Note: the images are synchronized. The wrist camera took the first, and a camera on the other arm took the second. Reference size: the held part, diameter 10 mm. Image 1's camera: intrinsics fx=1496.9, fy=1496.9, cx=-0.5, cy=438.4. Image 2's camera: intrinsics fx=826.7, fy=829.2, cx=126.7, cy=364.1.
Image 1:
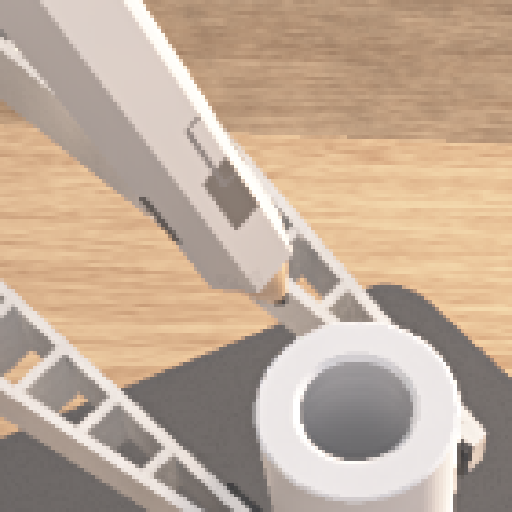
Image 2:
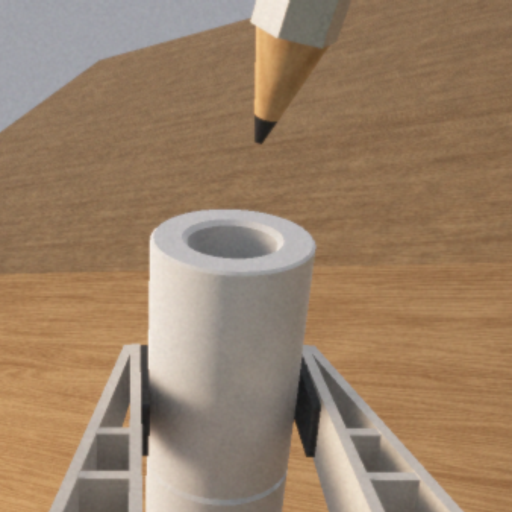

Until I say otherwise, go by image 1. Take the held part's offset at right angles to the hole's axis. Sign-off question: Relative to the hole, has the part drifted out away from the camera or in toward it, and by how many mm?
Out away from the camera, 5.8 mm
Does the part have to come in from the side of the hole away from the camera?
Yes
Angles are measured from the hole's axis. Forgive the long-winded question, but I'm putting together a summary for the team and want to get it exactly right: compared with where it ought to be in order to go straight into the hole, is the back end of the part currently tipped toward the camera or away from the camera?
Toward
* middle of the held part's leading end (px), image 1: (282, 302)
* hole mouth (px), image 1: (355, 407)
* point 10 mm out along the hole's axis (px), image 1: (352, 367)
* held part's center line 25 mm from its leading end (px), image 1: (205, 195)
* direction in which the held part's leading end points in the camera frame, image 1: [0.44, 0.32, 0.84]
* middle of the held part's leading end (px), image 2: (258, 142)
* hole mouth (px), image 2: (232, 237)
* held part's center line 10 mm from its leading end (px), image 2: (285, 58)
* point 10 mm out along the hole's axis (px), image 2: (237, 167)
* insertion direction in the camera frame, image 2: [0.00, 0.85, 0.52]
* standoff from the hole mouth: 15.9 mm
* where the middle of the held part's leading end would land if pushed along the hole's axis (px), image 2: (248, 264)
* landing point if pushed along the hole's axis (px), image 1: (291, 369)
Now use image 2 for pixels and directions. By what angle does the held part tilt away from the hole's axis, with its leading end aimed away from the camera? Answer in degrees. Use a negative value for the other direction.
4
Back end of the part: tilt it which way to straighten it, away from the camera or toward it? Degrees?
Away from the camera, 4°
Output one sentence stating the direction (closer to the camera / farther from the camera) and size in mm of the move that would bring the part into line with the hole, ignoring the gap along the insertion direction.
Move it 8.4 mm farther from the camera.
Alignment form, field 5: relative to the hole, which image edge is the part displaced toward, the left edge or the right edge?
Right edge
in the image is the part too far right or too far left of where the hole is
too far right
